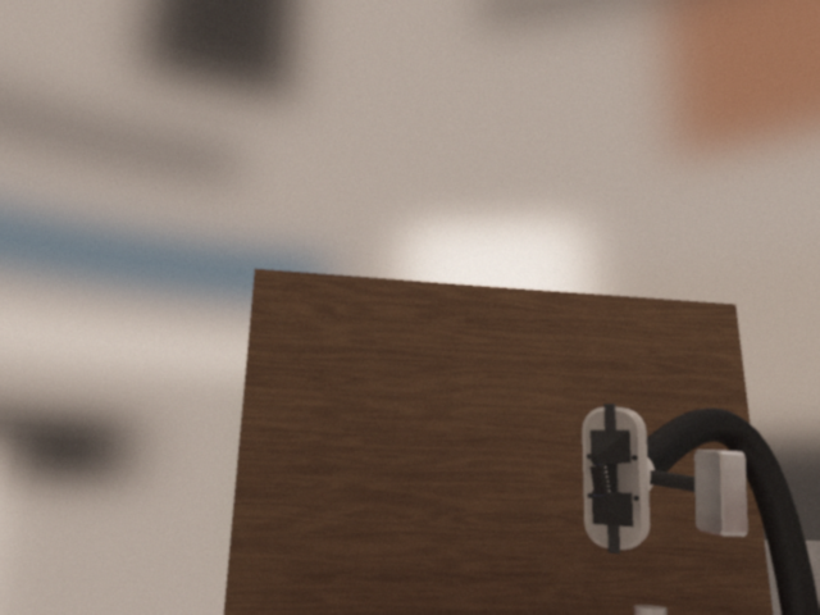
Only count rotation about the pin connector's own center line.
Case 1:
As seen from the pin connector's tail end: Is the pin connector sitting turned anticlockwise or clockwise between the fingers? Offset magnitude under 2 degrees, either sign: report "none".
Clockwise
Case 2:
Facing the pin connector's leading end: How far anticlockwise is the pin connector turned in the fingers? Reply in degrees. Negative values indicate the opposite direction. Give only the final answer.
6
